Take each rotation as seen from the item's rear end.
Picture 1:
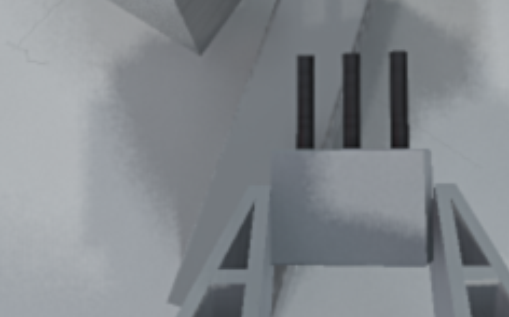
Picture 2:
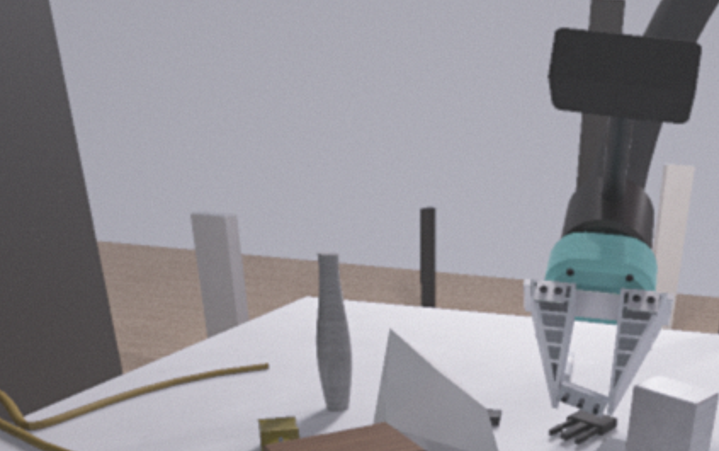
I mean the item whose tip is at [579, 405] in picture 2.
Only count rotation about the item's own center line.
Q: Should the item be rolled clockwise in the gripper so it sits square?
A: yes
